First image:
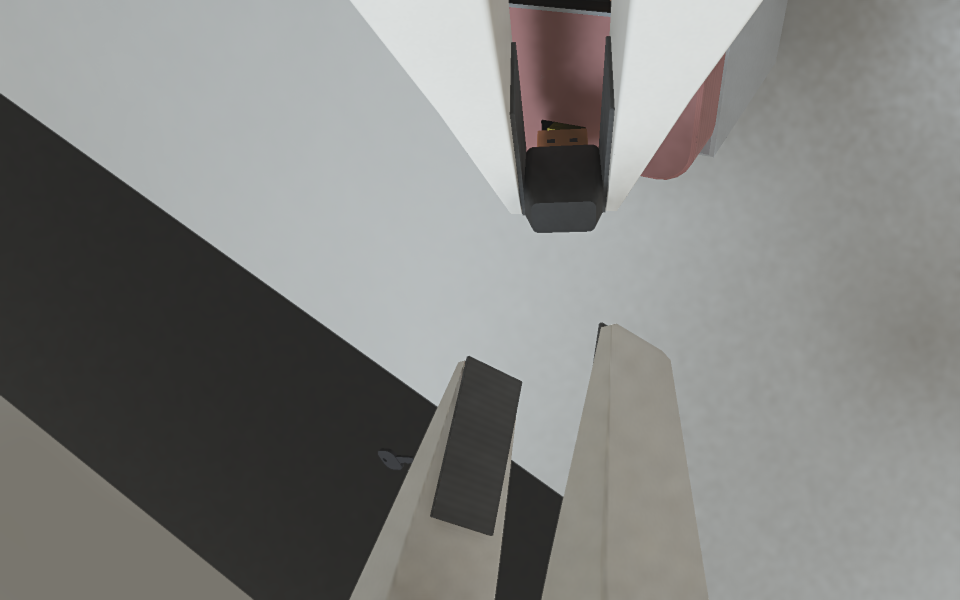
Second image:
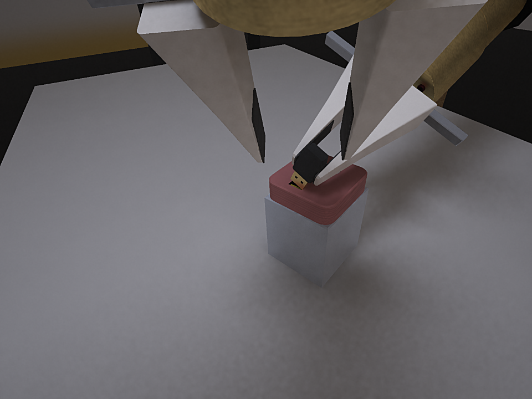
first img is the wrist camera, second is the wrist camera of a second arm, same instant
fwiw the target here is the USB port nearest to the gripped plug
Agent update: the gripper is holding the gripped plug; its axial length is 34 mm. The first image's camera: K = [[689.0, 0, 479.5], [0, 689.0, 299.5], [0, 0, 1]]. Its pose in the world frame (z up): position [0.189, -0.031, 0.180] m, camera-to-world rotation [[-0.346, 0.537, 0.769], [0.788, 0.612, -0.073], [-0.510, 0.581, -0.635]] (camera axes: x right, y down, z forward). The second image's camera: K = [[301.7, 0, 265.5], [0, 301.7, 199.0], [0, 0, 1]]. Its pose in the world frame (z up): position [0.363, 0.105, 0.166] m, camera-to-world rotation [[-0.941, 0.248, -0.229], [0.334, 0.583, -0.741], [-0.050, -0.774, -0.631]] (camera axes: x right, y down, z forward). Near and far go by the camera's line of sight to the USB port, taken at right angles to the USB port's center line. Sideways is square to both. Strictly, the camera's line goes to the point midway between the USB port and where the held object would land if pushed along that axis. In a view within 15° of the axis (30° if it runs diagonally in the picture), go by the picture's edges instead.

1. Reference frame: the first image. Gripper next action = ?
Swing the gripped plug's tail end 20.4 degrees up in the image and 16.6 degrees away from the camera, pivoting on its tip. Move the gripped plug 0.7 mm up in the image and 0.6 mm away from the camera. Then push it straight in.
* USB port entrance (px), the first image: [563, 132]
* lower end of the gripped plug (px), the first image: [562, 137]
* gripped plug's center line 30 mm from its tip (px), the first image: [563, 206]
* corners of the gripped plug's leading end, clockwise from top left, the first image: [537, 130], [587, 127], [586, 144], [537, 146]
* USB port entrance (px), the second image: [296, 185]
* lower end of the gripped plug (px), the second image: [298, 182]
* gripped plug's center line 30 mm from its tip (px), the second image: [315, 156]
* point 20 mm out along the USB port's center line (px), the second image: [297, 161]
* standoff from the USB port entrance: 2.7 mm
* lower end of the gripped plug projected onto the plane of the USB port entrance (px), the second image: [298, 185]
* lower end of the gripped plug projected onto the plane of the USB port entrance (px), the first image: [567, 132]
